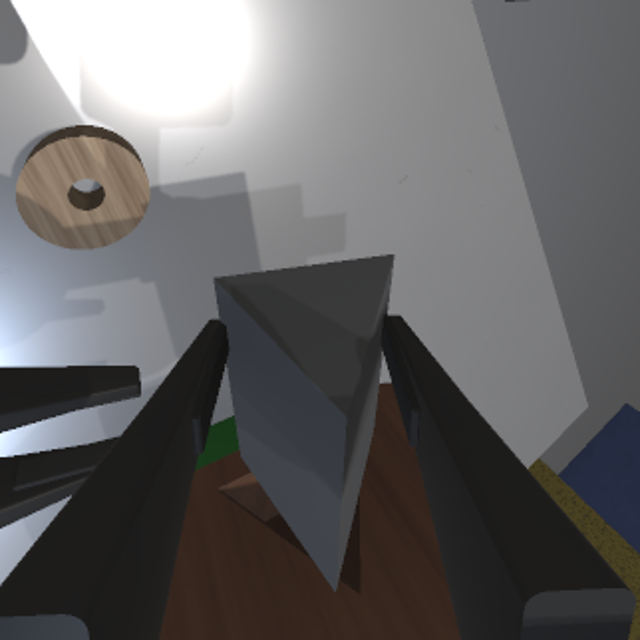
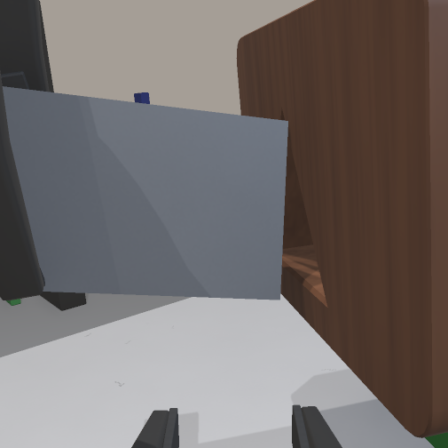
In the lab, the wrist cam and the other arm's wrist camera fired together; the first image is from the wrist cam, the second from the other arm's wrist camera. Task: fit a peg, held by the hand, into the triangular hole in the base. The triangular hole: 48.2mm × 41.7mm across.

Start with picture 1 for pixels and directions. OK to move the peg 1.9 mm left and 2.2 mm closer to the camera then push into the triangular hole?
No. That move goes the wrong way. Swing the peg's tail end 3.6° left and 11.0° farther from the camera, pivoting on its tip. Turn it 14.9° counterclockwise, as seen from its tail end. Shift the peg 1.9 mm left and 2.2 mm farther from the camera. Then push it straight in.
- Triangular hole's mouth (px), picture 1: [310, 490]
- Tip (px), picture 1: [316, 485]
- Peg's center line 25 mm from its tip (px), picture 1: [316, 438]
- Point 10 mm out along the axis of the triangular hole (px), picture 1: [307, 467]
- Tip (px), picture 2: [269, 213]
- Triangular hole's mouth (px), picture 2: [289, 222]
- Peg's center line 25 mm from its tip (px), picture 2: [174, 206]
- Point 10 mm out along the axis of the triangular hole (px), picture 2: [252, 227]
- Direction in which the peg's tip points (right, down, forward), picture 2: [0.96, 0.07, 0.26]
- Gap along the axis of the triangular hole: 5.0 mm
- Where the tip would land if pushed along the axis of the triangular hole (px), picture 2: [287, 211]
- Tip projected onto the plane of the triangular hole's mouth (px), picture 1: [317, 496]
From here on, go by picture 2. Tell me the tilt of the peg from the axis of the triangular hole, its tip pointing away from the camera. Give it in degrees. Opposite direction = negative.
2.6
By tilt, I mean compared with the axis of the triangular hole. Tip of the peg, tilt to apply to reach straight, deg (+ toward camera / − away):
2.6°
